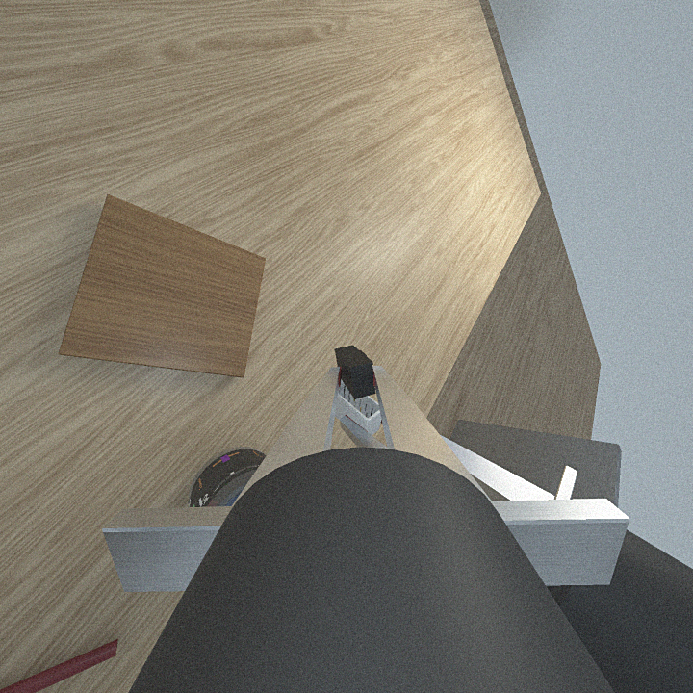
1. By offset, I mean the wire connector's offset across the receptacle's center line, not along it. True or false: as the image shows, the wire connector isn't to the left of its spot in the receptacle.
False

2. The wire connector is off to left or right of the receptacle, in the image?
Left

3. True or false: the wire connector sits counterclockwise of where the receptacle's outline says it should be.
False.

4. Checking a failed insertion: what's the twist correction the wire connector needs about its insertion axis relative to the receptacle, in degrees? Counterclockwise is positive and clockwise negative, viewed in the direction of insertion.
26°

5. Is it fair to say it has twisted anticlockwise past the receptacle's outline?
No

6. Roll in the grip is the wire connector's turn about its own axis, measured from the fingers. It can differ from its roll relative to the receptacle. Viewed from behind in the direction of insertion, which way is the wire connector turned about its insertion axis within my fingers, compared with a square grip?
Anticlockwise

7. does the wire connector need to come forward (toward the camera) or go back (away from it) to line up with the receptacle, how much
back, 1.9 mm

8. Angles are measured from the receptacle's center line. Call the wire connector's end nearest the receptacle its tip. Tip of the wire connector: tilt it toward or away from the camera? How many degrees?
Away, 13°

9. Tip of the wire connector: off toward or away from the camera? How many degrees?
Toward, 13°

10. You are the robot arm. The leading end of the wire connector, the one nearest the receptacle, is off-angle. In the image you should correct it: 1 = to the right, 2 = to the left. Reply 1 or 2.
2

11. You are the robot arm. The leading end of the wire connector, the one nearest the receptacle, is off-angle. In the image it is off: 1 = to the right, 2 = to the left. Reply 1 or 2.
1
